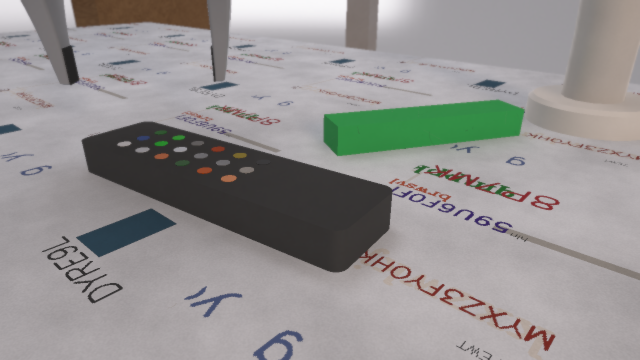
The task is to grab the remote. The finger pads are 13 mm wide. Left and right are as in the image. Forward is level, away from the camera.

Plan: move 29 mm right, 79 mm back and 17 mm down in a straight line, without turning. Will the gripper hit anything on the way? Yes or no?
No
